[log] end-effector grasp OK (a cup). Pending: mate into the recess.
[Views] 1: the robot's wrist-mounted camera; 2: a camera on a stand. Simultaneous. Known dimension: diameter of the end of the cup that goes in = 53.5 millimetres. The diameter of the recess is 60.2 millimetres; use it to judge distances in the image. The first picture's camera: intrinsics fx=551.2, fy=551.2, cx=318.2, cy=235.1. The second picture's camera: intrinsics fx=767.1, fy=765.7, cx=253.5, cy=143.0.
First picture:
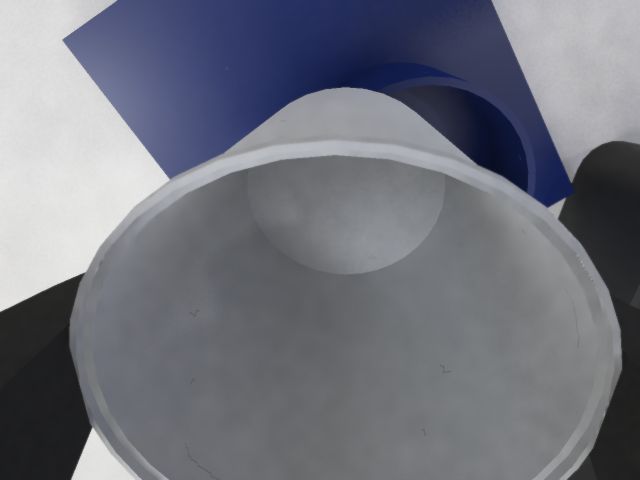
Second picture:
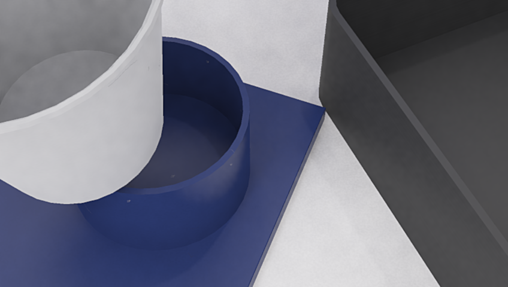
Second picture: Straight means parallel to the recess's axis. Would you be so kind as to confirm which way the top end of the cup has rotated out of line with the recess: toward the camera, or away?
Toward
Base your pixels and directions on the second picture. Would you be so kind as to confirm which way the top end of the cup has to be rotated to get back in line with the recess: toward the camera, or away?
Away
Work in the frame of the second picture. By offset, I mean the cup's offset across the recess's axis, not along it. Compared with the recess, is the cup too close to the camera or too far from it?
Too close
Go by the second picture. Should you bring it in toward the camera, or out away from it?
Out away from it
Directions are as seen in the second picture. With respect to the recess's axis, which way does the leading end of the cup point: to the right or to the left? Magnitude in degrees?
Right, 6°
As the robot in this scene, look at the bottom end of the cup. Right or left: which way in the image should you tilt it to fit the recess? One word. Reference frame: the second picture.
left
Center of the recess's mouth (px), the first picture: [423, 195]
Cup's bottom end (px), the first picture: [345, 189]
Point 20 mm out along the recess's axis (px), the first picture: [444, 221]
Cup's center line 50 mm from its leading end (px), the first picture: [341, 301]
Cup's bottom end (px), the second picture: [77, 122]
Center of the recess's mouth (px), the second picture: [150, 109]
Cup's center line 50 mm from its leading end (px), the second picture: [25, 34]
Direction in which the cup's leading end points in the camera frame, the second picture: [0.05, 0.42, 0.91]
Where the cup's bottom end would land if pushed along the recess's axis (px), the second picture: [81, 135]
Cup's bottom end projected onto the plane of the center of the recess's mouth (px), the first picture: [342, 182]
